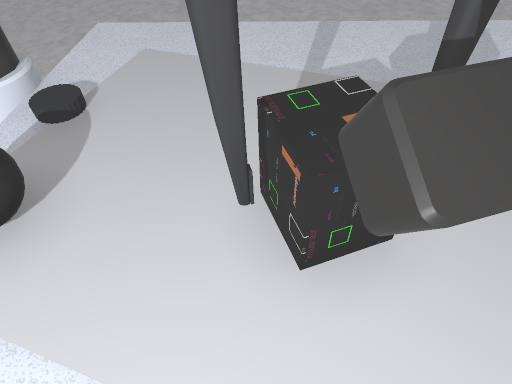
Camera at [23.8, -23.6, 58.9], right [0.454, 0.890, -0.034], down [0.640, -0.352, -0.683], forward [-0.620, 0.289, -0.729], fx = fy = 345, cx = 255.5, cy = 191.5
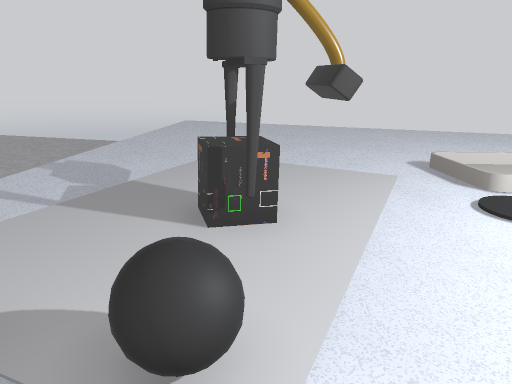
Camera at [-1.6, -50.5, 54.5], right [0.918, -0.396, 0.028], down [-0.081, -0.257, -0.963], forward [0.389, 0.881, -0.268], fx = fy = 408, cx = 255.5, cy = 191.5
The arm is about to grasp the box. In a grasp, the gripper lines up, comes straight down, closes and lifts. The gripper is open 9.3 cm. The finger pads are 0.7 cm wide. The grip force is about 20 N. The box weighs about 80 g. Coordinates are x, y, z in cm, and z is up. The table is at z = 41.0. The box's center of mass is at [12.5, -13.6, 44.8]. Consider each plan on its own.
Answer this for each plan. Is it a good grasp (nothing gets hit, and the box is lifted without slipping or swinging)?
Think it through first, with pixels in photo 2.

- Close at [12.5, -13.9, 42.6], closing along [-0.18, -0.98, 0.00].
Open fingertips: [229, 188] and [246, 215]
Their height above the table: 1.6 cm
Way in: clear.
The fingers overlap it by 6.0 cm from their tips.
Width at the pads: 6.2 cm
Once gripped, the pads press on it head-on.
Weight: about 80 g
Center of mass: [236, 178], 0.2 cm horizontally from the middle of where it's gripped
The pads can hold that.
Answer: Yes.

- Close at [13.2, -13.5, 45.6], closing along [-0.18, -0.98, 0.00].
Open fingertips: [234, 160] and [252, 181]
Their height above the table: 4.6 cm
Way in: clear.
The fingers overlap it by 3.0 cm from their tips.
Width at the pads: 6.2 cm
Once gripped, the pads press on it head-on.
Weight: about 80 g
Center of mass: [236, 178], 0.7 cm horizontally from the middle of where it's gripped
The pads can hold that.
Answer: Yes.

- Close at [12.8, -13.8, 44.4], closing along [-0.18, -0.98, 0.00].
Open fingertips: [231, 172] and [249, 195]
Their height above the table: 3.4 cm
Way in: clear.
The fingers overlap it by 4.2 cm from their tips.
Width at the pads: 6.1 cm
Once gripped, the pads press on it head-on.
Weight: about 80 g
Center of mass: [236, 178], 0.4 cm horizontally from the middle of where it's gripped
The pads can hold that.
Answer: Yes.
